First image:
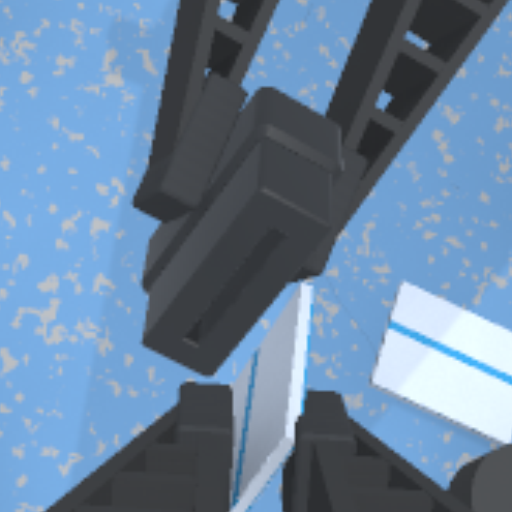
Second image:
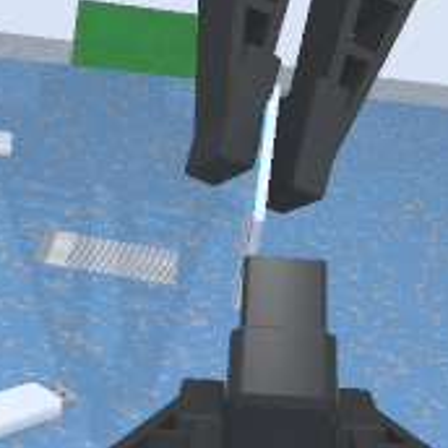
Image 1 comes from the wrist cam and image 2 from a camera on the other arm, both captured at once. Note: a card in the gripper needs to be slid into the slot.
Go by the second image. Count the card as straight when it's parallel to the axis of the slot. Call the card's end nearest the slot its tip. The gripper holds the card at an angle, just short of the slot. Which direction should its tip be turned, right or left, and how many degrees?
Right, 3 degrees
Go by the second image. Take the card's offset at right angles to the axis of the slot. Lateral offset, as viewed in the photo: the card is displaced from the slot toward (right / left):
Left
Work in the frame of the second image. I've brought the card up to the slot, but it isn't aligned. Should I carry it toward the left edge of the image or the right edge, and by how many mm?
The right edge, 5 mm
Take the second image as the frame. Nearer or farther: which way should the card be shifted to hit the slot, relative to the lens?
Farther
